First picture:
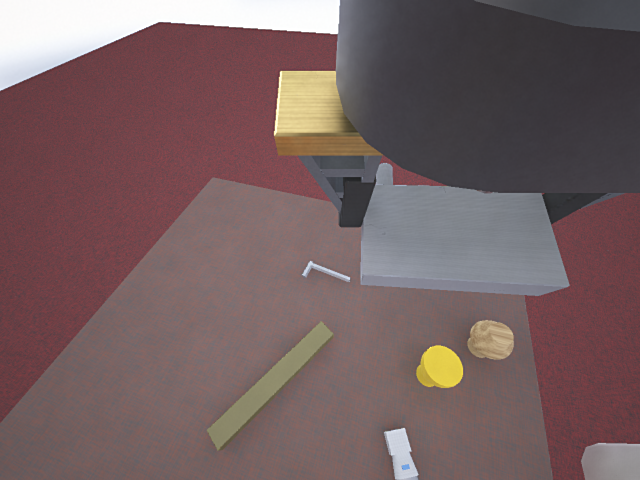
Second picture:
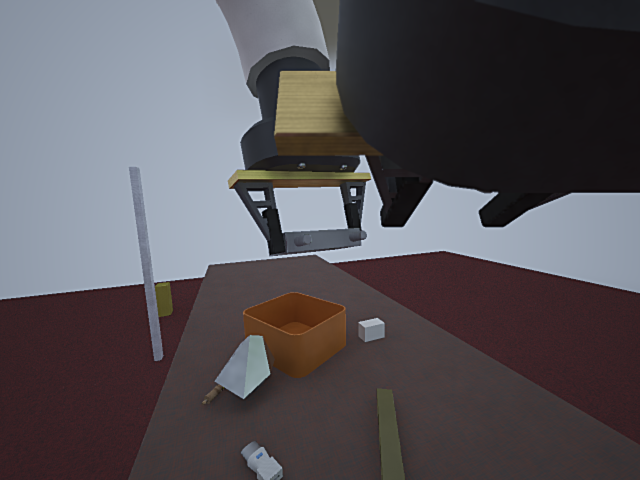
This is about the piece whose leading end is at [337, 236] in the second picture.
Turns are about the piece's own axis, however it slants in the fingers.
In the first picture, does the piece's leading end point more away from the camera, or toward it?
away
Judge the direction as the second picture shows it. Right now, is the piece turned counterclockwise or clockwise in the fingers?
clockwise
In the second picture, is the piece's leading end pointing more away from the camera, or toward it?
toward
